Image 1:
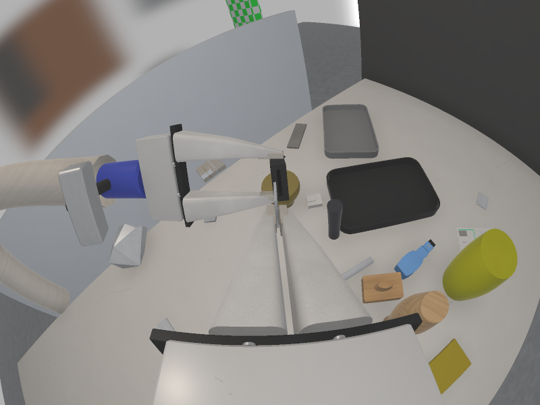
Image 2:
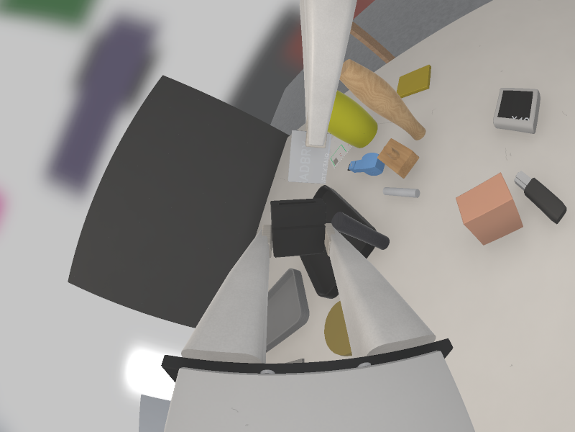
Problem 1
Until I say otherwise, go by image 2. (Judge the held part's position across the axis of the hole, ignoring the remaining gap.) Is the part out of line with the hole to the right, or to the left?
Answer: right
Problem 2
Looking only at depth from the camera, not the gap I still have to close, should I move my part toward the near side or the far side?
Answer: Toward the far side.
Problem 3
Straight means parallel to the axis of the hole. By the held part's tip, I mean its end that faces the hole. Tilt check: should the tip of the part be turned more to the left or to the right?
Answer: right
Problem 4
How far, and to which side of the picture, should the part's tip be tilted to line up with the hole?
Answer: 5.6° to the right
